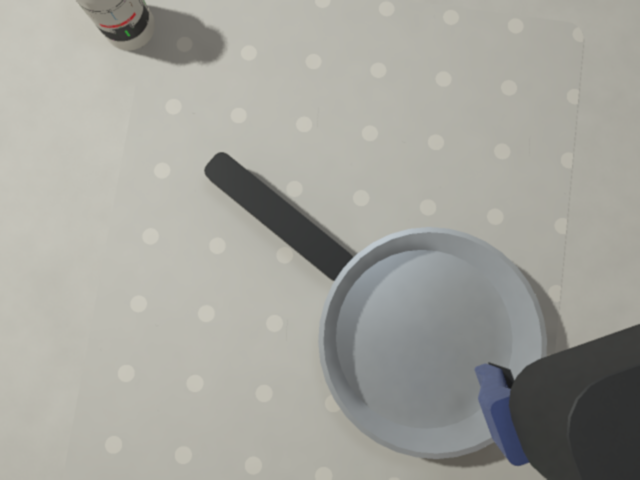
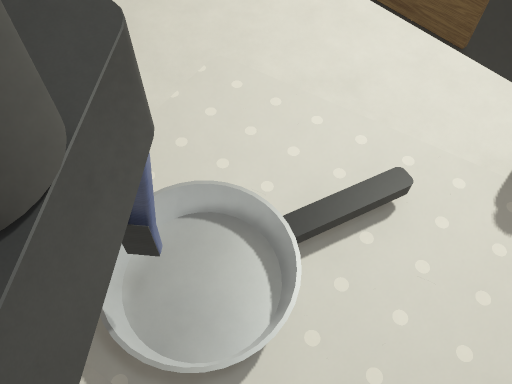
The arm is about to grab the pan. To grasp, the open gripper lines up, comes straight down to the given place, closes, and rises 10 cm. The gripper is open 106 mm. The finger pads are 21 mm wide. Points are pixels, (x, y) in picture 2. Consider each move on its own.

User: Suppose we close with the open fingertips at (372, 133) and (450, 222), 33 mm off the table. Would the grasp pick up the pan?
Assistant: No

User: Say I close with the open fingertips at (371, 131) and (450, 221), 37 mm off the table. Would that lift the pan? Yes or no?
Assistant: No
